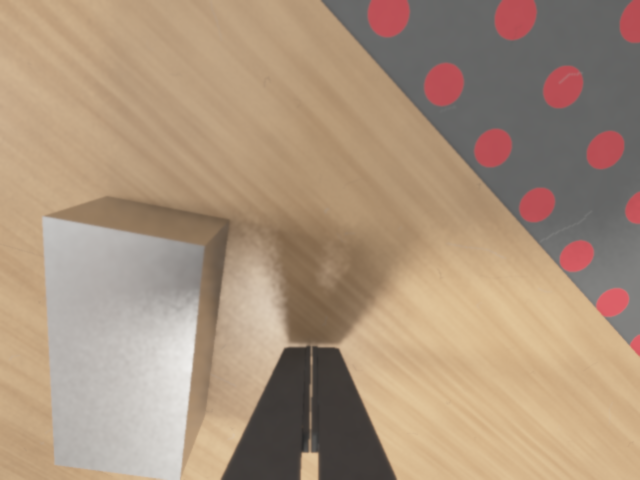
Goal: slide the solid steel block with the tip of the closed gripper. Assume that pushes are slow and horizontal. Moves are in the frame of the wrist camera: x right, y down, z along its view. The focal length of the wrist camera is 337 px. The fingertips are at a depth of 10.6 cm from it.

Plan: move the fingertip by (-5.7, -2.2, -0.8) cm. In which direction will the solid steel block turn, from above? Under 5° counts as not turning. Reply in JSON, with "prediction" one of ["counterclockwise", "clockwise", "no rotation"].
{"prediction": "counterclockwise"}
